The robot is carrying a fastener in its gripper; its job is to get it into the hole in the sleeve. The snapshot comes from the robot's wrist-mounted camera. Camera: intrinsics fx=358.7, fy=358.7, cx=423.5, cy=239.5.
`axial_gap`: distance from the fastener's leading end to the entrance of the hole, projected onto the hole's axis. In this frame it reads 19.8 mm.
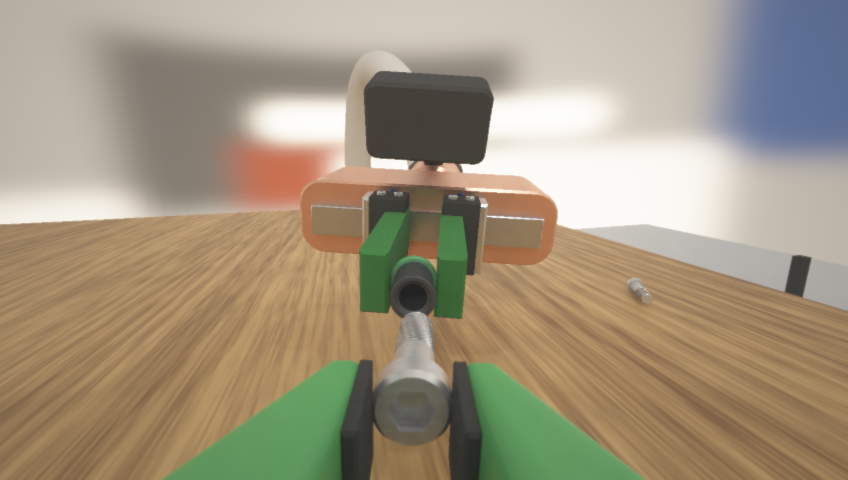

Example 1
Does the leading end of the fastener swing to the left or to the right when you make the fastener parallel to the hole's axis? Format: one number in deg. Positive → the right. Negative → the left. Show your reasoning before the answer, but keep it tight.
Leading end at (416, 327)
30 mm back along its center line: (412, 398)
If it were straight, that would be at (415, 400)
The difference has a component of 3.3 px to the left
At about 6.38 px/mm, that's 3.3 / 6.38 = 0.5 mm
Its back end leans asin(0.5 / 30) = 1° that way, so its leading end points to the right
=> -1
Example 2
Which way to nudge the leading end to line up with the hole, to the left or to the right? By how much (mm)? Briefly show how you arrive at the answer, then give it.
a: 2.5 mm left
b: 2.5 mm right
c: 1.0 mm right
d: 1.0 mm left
Leading end at (416, 327), hole at (412, 298)
Gap along the axis ≈ 19.8 mm
Pushed straight in, it lands at (416, 301)
Its miss has a component of 3.4 px to the right
Scale that way ≈ 3.4 px/mm
Offset = 3.4 / 3.4 = 1.0 mm
=> d
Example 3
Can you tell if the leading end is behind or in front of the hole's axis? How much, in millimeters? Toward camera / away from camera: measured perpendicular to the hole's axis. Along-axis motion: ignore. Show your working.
Leading end at (416, 327), hole at (412, 298)
Gap along the axis ≈ 19.8 mm
Pushed straight in, it lands at (416, 301)
Its miss has a component of 2.3 px away from the viewer
Scale that way ≈ 3.28 px/mm
Offset = 2.3 / 3.28 = 0.7 mm
=> 0.7 mm behind
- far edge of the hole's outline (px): (412, 312)
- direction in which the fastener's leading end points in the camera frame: [0.00, -0.13, 0.99]
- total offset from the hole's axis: 1.2 mm
